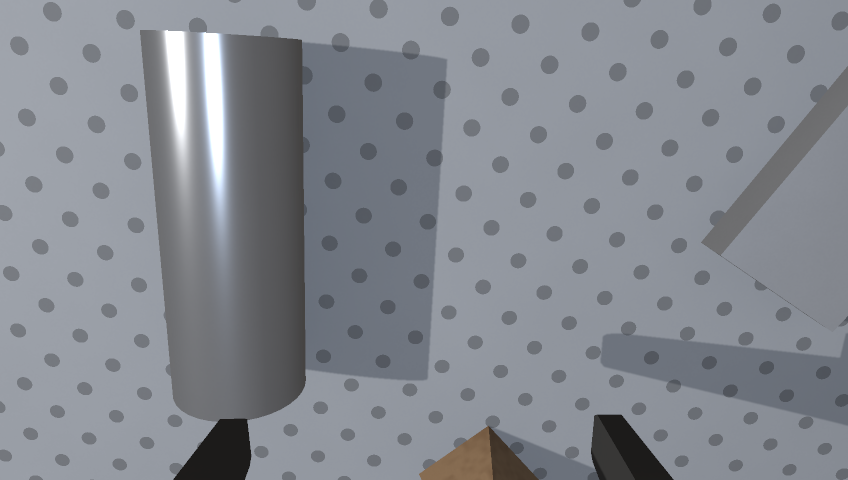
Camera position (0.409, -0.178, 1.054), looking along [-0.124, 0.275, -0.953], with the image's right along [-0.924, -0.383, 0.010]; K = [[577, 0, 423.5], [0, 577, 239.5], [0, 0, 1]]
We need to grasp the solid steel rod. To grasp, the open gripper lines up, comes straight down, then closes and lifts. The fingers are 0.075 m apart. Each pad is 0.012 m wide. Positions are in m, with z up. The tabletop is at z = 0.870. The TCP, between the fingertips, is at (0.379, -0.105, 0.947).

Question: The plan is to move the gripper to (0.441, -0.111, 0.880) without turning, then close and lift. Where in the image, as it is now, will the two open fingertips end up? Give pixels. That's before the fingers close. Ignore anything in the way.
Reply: (121, 223) and (362, 221)

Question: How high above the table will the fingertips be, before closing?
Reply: 0.010 m

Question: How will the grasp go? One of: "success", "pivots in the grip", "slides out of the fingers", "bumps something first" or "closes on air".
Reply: success
